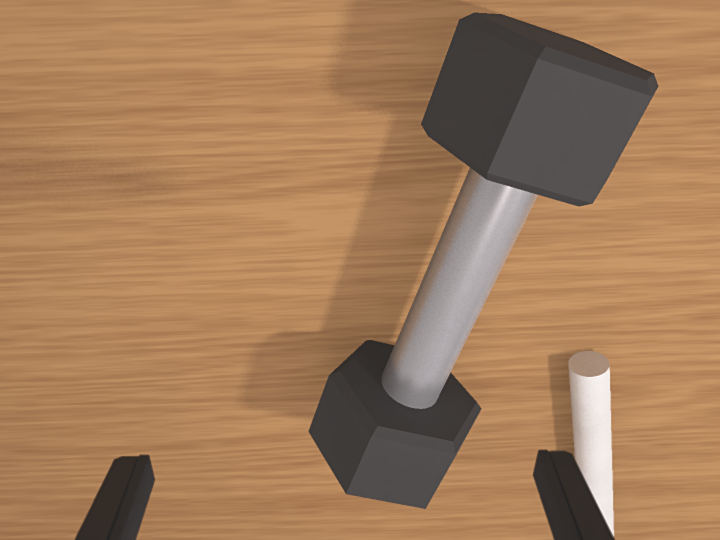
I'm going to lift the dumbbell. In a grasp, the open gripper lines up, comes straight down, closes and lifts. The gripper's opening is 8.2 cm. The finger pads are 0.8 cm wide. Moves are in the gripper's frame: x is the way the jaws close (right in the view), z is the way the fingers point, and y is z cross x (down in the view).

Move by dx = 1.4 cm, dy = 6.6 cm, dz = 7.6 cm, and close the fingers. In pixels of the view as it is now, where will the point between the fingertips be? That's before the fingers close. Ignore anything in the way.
[381, 427]

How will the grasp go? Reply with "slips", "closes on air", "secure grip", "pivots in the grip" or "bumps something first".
slips

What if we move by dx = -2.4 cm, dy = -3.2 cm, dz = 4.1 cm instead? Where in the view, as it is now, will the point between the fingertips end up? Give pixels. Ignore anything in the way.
[244, 243]
